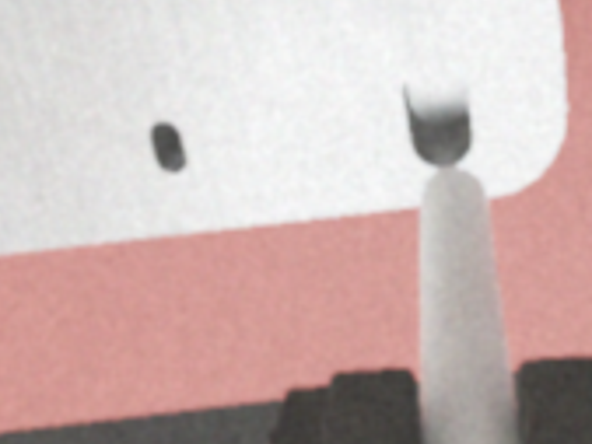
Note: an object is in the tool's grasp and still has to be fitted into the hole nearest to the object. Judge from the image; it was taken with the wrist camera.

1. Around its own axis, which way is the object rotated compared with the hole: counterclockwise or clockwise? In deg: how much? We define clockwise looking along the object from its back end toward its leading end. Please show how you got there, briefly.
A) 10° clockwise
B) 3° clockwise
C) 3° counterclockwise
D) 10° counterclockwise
Across its leading end, its midline runs from (422, 225) to (489, 221)
Matched to the hole, that would run from (422, 227) to (489, 219)
So it's rolled about 3° clockwise
So: B
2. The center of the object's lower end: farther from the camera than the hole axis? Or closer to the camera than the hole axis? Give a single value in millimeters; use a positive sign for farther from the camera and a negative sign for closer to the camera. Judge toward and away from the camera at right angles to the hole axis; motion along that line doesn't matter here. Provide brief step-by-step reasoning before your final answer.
Leading end at (455, 223), hole at (438, 116)
Gap along the axis ≈ 32.2 mm
Pushed straight in, it lands at (449, 139)
Its miss has a component of 23.9 px farther from the camera
Scale that way ≈ 6.75 px/mm
Offset = 23.9 / 6.75 = 3.5 mm
So: 3.5
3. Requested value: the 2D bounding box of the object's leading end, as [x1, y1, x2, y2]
[420, 167, 490, 277]
